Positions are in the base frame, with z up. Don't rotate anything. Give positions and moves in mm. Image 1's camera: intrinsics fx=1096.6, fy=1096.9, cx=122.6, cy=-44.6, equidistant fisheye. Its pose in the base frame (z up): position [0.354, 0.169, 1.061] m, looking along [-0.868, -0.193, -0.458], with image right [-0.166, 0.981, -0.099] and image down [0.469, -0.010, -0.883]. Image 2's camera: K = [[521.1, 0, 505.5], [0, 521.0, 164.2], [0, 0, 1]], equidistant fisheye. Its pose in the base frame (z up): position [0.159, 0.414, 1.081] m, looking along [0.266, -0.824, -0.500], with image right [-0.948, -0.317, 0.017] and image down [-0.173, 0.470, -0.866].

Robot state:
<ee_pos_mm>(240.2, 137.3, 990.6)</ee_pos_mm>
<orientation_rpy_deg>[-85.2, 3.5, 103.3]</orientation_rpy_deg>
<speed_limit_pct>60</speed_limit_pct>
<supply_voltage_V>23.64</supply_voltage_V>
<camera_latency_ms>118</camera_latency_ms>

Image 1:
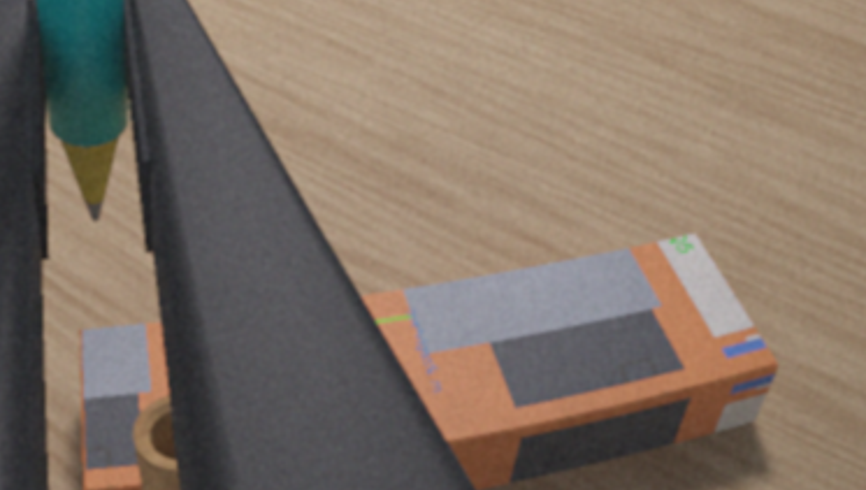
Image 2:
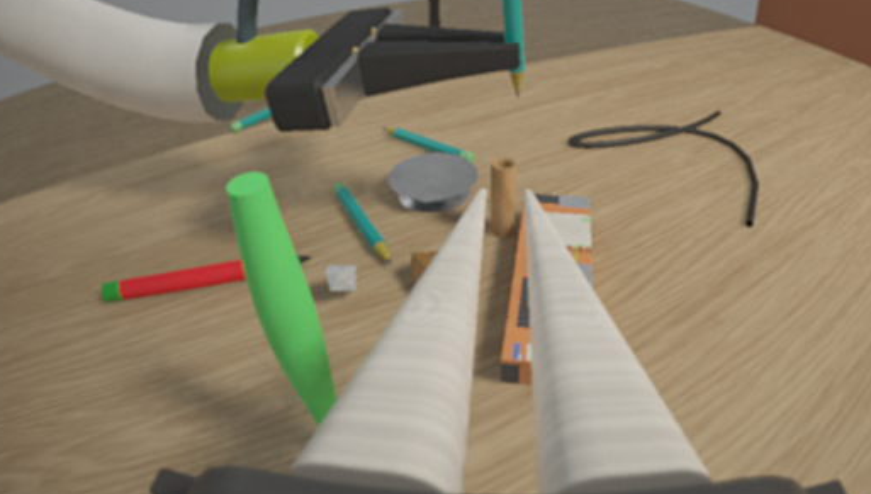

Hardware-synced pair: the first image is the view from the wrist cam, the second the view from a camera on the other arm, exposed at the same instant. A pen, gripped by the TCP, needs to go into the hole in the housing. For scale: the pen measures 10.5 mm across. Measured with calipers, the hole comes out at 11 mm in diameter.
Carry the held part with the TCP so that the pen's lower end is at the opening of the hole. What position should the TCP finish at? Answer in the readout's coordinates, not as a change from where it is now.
(245.2, 147.7, 949.7)
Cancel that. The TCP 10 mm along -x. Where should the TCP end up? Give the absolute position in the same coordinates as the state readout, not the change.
(230.2, 137.3, 990.6)
